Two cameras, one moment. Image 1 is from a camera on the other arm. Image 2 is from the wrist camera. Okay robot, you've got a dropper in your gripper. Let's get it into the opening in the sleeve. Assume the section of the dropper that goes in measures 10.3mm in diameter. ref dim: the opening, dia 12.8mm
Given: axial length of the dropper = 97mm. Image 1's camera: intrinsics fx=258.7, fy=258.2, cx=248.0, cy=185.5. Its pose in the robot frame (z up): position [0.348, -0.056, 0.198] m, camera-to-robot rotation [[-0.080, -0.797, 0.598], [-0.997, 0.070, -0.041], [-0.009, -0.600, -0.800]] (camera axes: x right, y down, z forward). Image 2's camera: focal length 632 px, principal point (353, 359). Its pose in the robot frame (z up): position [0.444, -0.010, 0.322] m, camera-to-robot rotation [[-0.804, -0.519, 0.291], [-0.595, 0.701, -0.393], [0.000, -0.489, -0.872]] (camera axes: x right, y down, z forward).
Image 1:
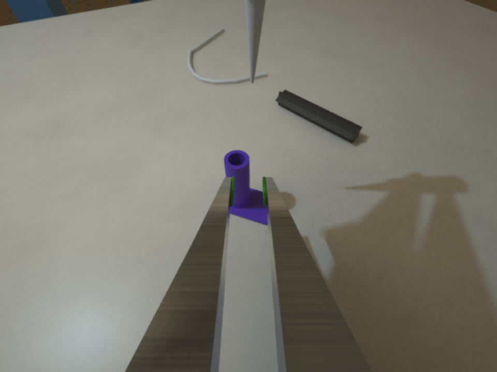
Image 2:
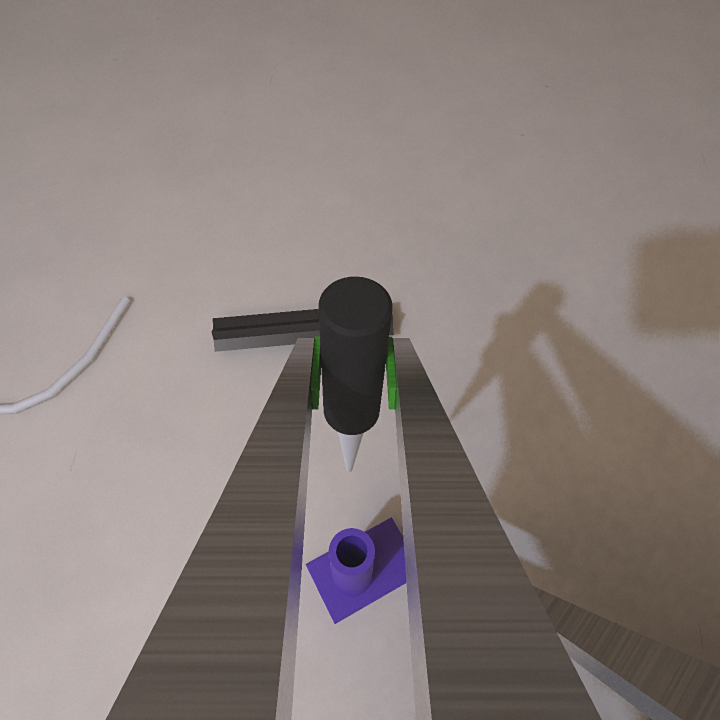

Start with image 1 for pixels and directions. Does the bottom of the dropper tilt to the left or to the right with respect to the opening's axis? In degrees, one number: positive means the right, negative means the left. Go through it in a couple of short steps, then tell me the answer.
Bottom at (252, 82)
30 mm back along its center line: (254, 26)
If it were straight, that would be at (252, 26)
The difference has a component of 2.2 px to the right
At about 2.0 px/mm, that's 2.2 / 2.0 = 1.1 mm
Its top leans asin(1.1 / 30) = 2° that way, so its bottom points to the left
Answer: -2
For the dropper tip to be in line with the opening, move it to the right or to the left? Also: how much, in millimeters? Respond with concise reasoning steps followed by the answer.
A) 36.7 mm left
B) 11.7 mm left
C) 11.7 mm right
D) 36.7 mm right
Bottom at (252, 82), opening at (236, 159)
Gap along the axis ≈ 55.2 mm
Pushed straight in, it lands at (251, 148)
Its miss has a component of 15.6 px to the right
Scale that way ≈ 1.33 px/mm
Offset = 15.6 / 1.33 = 11.7 mm
Answer: B
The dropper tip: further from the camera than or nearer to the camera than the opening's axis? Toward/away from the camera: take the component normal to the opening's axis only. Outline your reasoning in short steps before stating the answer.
Image 1: bottom at (252, 82), opening at (236, 159)
Image 2: bottom at (349, 469), opening at (351, 551)
Let g be the gap along the axis, d the offset away from image 1's camera, and s the offset to the right in image 1
s ≈ 11.7 mm
In image 1 it looks 44.8 mm out along the axis: 0.68 g + 0.73 d - 0.03 s = 44.8
In image 2 it looks -0.5 mm across the axis (right is positive): -0.77 d + 0.64 s = -0.5
Solving: g = 55.3 mm, d = 10.4 mm
Answer: further
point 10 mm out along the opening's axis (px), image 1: (236, 149)
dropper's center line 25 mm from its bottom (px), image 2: (350, 439)
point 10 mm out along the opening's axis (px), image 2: (351, 545)
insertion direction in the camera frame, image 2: [0.00, 0.49, 0.87]
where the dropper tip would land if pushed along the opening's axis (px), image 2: (350, 513)
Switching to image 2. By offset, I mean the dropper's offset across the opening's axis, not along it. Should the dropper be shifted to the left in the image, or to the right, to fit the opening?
It should be shifted to the right.
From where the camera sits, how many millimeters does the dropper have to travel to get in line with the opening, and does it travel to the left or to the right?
0.7 mm, to the right
